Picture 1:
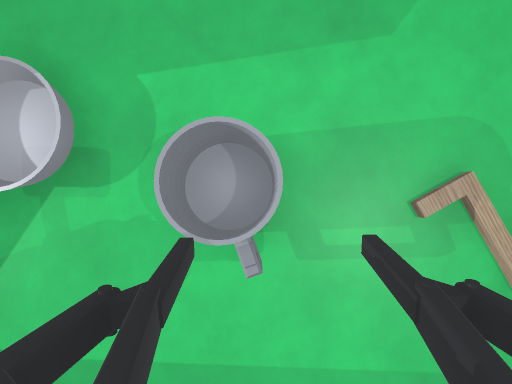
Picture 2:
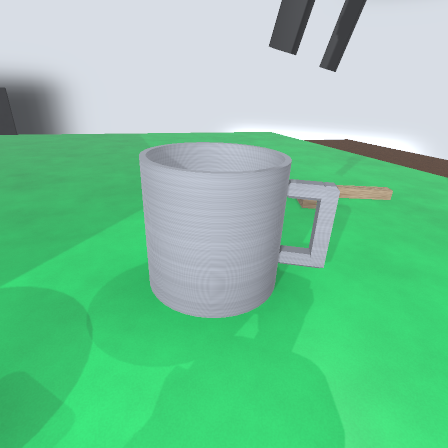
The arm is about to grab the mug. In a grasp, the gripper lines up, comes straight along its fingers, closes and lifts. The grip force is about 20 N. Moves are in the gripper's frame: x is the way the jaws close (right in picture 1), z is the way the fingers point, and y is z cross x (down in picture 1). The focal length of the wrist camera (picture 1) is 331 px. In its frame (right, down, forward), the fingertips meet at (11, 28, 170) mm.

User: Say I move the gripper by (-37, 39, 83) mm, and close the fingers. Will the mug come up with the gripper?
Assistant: Yes

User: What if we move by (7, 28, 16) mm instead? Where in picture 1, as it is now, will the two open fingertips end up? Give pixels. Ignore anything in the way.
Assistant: (213, 282) and (362, 280)

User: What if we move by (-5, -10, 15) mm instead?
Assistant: (188, 220) and (344, 217)

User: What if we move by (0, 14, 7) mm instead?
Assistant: (198, 265) and (356, 263)

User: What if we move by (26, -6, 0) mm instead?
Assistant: (245, 235) and (414, 232)

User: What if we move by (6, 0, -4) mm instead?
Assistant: (204, 250) and (376, 247)

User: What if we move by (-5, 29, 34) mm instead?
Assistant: (199, 269) and (335, 267)
